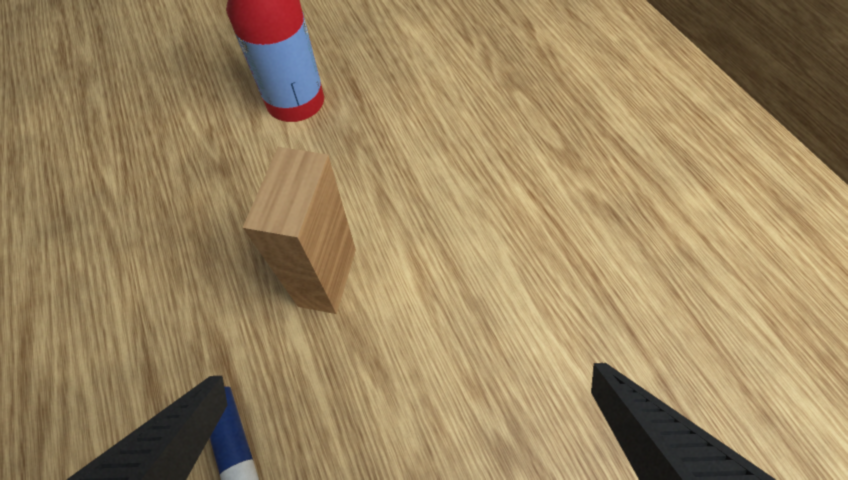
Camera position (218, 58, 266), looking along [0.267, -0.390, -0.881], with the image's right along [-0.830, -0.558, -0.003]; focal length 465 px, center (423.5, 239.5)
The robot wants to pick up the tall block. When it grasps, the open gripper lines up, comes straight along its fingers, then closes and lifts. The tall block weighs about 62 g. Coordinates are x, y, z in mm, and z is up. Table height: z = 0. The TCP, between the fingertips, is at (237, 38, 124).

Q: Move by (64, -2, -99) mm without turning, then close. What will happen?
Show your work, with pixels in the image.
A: Open fingertips: (213, 352) and (422, 345)
Their height above the table: 25 mm
Way in: clear.
Between the pads: nothing. They close 34 mm short of it.
Answer: The fingers miss it, and close on air.

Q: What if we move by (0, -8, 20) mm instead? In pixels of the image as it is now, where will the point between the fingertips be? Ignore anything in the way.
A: (424, 343)

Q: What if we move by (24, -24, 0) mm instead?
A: (389, 281)

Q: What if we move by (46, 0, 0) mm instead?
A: (292, 302)

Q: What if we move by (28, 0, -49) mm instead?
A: (356, 368)

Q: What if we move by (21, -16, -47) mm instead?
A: (392, 343)

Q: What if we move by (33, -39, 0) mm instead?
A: (394, 233)

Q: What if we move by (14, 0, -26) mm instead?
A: (378, 375)

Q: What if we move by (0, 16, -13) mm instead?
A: (381, 437)
